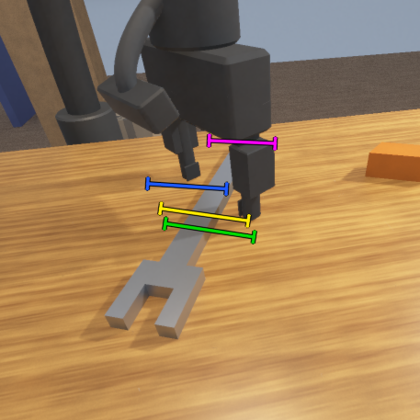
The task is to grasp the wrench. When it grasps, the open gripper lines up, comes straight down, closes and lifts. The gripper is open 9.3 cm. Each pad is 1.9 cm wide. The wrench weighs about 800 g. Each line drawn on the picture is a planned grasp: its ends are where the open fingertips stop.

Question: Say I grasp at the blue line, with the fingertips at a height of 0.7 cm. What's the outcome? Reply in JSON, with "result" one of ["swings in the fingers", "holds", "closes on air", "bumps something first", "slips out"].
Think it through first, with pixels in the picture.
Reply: Open fingertips: (147, 183) and (226, 188)
Way in: a finger hits the wrench at (225, 185).
Answer: {"result": "bumps something first"}
